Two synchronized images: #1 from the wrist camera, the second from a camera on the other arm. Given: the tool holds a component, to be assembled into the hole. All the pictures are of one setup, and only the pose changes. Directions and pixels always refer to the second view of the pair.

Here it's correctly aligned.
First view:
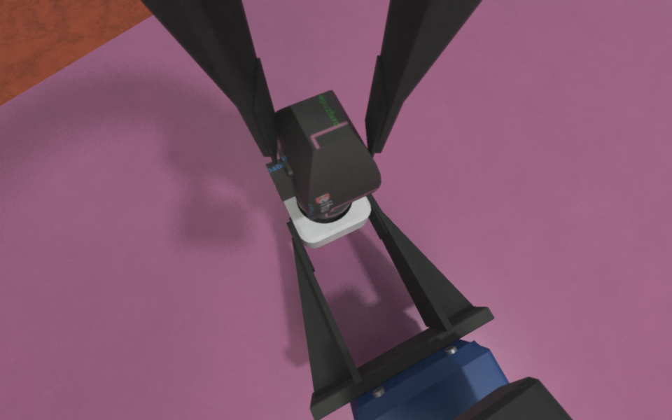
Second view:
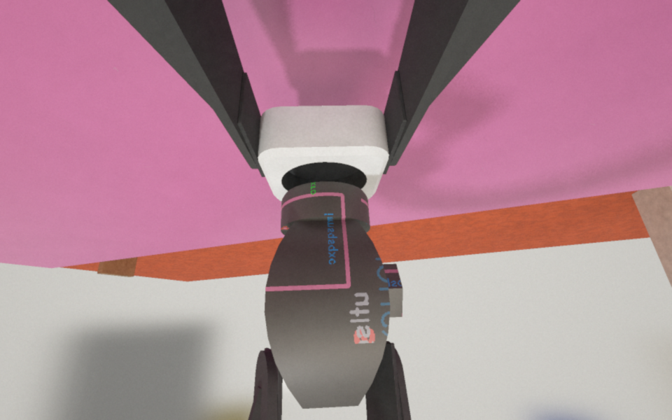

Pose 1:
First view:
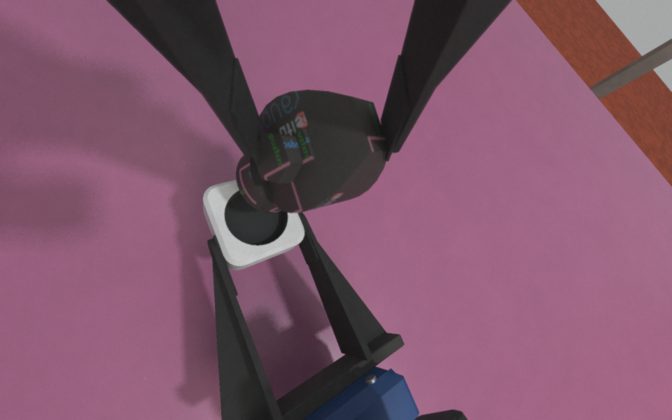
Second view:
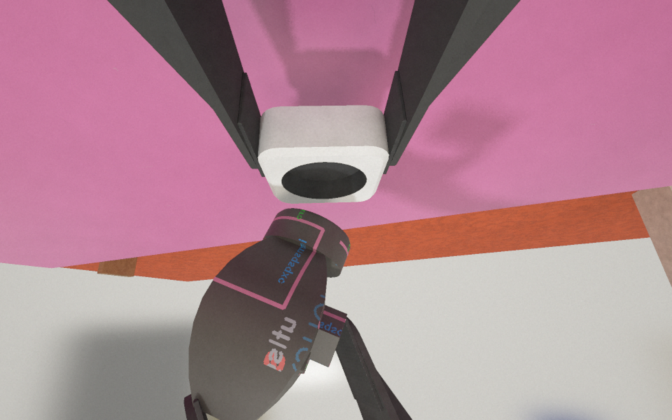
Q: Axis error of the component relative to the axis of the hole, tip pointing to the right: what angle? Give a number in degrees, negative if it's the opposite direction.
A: 24
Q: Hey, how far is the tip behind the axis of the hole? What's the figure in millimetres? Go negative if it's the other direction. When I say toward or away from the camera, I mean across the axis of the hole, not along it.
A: 10
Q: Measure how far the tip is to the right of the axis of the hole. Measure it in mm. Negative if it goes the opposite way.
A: -4
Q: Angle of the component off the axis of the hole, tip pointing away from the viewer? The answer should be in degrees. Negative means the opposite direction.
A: 9

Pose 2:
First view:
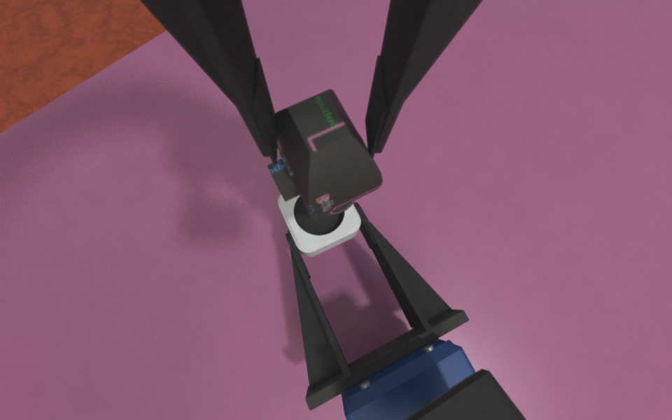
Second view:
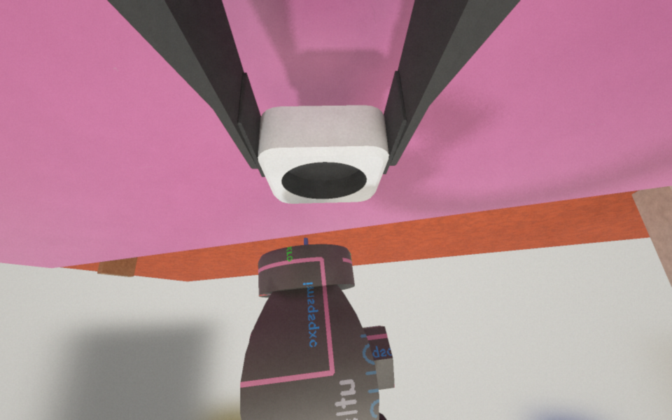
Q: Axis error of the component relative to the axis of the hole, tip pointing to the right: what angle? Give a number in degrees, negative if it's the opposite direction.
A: -4
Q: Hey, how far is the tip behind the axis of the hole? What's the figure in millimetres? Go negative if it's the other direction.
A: 1
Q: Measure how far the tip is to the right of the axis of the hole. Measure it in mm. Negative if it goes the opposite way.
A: -7
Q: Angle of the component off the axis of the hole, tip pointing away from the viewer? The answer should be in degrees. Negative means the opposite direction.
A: 1

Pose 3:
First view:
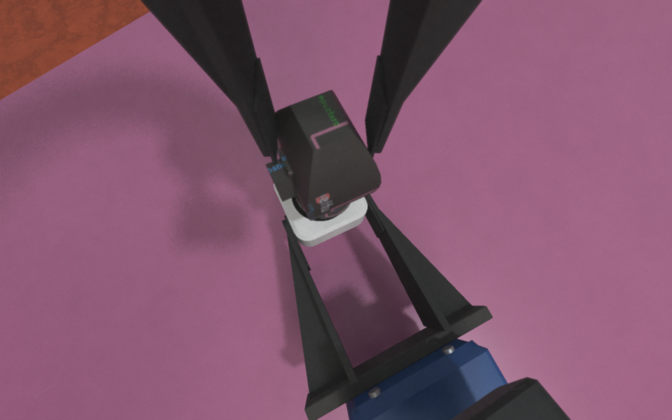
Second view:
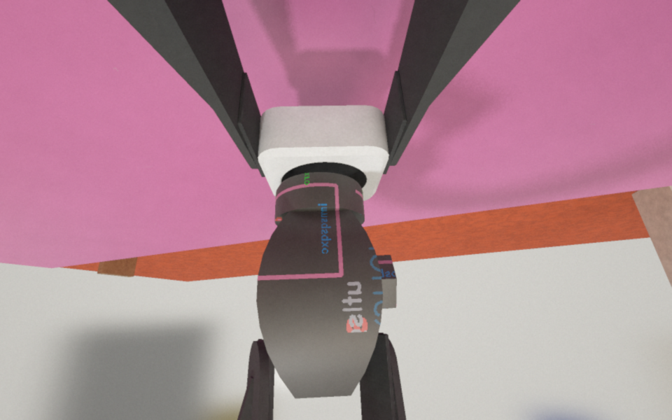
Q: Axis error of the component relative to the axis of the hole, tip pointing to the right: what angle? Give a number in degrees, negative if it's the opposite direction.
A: 0
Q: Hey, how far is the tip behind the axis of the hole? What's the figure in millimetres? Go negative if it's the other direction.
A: -1
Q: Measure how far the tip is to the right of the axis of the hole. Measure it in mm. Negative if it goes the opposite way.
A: -2
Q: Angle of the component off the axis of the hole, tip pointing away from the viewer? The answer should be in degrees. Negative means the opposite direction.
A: 0

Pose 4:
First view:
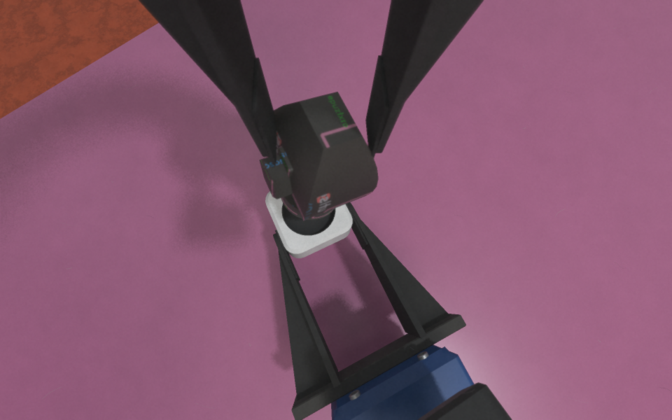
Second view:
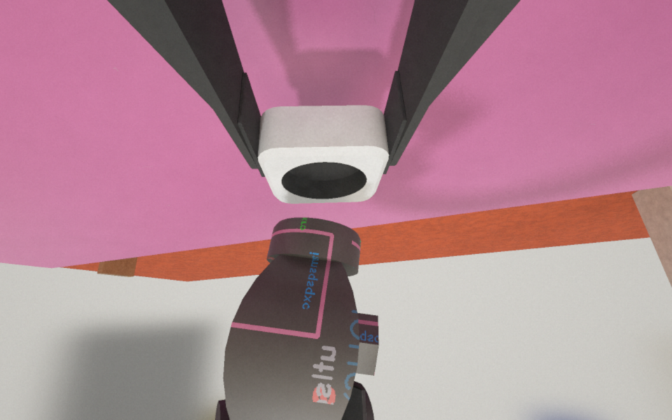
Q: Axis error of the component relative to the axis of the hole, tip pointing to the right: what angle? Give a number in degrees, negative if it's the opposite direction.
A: 10
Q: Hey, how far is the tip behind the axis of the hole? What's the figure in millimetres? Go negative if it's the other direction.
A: 2
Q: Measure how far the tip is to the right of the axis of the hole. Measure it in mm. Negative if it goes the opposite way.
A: -3
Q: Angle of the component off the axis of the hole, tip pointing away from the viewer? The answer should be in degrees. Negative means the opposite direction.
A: 3
